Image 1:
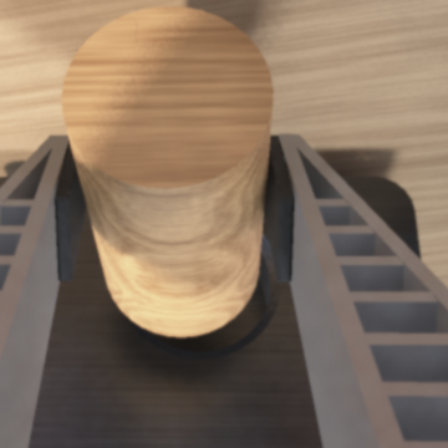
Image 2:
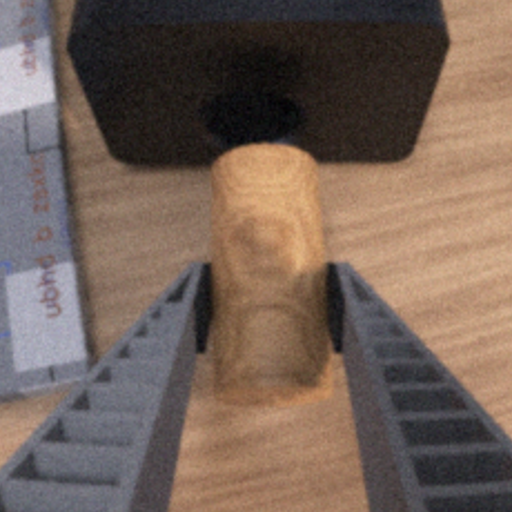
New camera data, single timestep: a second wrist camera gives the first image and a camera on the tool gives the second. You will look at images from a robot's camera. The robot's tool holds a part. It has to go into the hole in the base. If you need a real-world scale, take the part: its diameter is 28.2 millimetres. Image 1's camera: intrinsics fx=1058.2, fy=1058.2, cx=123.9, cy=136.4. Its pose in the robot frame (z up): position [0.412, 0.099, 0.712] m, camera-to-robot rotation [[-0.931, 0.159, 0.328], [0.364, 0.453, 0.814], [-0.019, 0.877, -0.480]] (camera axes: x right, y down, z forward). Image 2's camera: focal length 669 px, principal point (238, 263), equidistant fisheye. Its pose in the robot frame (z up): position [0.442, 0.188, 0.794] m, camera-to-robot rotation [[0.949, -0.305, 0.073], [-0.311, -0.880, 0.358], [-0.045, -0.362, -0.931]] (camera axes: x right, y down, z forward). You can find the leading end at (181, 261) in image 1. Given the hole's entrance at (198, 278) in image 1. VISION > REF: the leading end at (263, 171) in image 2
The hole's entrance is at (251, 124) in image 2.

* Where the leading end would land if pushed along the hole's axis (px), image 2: (263, 117)
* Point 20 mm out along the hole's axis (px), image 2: (250, 186)
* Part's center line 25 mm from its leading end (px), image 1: (176, 203)
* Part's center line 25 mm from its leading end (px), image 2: (267, 259)
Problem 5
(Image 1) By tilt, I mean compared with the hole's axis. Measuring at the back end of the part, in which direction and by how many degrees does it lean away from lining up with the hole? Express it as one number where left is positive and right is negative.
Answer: +2.1°
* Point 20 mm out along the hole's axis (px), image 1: (200, 238)
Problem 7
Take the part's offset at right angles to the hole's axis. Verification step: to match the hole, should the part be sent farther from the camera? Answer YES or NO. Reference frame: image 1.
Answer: YES
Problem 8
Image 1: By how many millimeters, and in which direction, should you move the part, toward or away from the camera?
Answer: 3.6 mm away from the camera
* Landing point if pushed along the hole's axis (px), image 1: (180, 295)
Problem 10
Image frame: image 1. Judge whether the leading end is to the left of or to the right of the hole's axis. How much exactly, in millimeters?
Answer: Left, 3.4 mm
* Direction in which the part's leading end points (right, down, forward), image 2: [-0.02, -0.93, 0.37]
